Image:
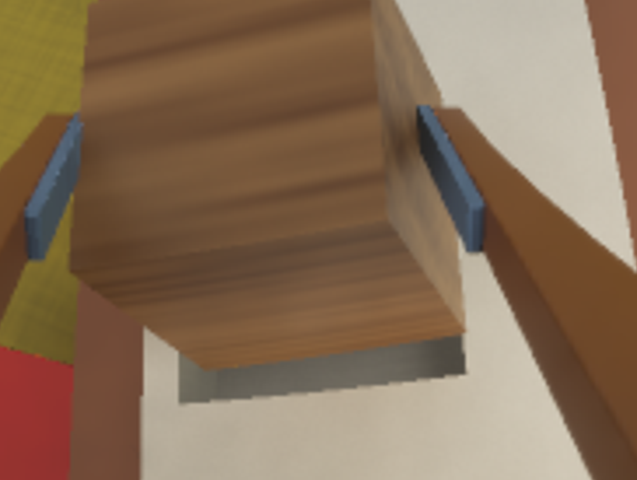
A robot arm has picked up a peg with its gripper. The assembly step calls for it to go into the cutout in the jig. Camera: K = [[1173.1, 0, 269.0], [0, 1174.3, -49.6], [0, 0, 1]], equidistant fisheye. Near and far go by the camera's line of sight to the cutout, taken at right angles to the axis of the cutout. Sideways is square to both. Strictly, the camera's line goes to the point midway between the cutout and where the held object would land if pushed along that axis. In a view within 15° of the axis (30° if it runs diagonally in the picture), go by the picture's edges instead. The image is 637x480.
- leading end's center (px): (326, 231)
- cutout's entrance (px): (313, 258)
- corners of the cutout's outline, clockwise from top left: (182, 153), (440, 115), (466, 374), (178, 404)
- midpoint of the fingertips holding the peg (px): (253, 128)
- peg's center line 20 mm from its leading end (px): (284, 179)
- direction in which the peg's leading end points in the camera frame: [0.35, 0.57, 0.74]
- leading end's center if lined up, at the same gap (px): (310, 252)
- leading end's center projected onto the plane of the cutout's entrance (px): (329, 236)

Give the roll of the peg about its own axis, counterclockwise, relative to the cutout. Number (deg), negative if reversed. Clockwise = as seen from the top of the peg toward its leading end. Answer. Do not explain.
0

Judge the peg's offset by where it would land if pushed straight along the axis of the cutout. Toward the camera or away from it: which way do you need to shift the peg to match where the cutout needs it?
Toward

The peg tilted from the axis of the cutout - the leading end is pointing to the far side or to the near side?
near side

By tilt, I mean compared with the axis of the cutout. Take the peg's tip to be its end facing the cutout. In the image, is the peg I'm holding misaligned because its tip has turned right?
Yes

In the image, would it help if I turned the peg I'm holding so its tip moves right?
No
